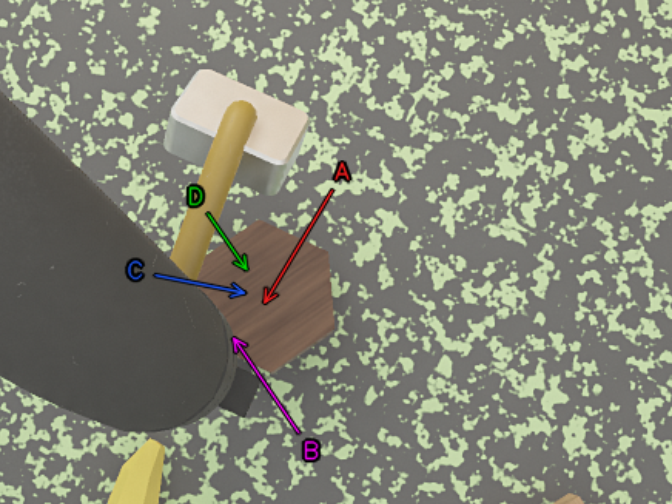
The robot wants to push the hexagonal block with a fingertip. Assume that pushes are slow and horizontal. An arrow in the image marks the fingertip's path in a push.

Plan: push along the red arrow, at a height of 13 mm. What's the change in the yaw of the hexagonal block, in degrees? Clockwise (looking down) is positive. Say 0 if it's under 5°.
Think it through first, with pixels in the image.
The push goes from (332, 190) to (264, 302).
In the image, it goes mostly down.
The center of mass is at (266, 298).
The push's line passes through the center of mass.
Pushing down, through the center of mass, slides it with almost no turn.
Answer: 0
